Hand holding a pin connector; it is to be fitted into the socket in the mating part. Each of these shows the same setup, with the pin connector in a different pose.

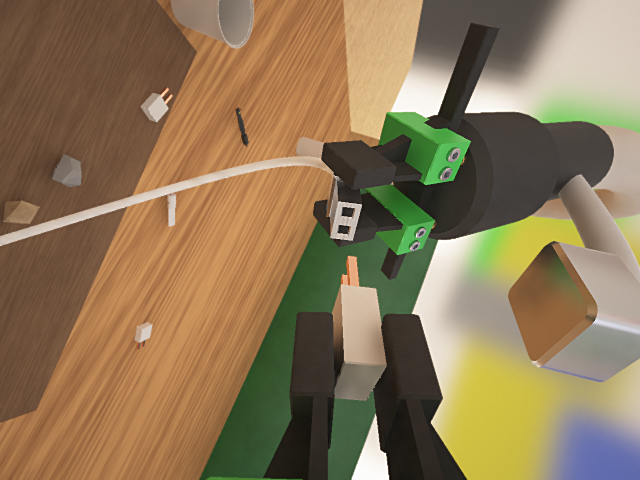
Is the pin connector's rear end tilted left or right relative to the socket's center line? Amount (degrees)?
0.2° left
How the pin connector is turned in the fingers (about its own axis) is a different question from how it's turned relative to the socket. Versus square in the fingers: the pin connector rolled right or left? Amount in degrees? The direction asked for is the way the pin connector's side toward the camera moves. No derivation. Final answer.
8.5° right
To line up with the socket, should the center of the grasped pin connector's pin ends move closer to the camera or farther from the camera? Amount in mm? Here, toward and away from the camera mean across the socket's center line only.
1.9 mm farther
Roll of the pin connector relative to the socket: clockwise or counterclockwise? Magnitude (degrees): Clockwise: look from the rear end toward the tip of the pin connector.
1.1° clockwise
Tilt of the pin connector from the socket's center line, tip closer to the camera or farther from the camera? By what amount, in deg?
2.0° closer
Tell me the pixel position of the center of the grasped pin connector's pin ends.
[348, 268]
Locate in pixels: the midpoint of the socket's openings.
[345, 221]
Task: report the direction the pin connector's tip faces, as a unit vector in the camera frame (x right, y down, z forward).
[0.02, -0.66, 0.75]

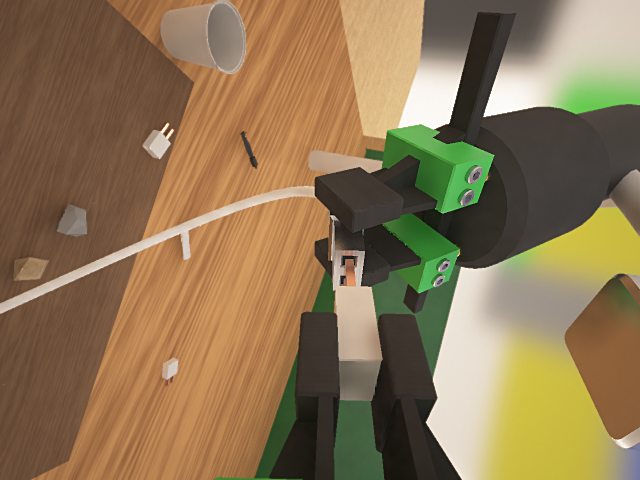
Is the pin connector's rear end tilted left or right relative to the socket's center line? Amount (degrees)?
0.0°
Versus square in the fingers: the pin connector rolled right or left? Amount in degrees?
0.0°
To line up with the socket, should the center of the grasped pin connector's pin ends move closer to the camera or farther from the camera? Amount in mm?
0.0 mm
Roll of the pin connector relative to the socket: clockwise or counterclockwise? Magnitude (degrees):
0.0°
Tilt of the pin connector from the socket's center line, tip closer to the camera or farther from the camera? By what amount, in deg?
0.0°
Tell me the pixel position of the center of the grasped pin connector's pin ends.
[348, 272]
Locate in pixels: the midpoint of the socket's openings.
[348, 271]
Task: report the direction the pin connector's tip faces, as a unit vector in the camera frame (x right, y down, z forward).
[0.02, -0.61, 0.79]
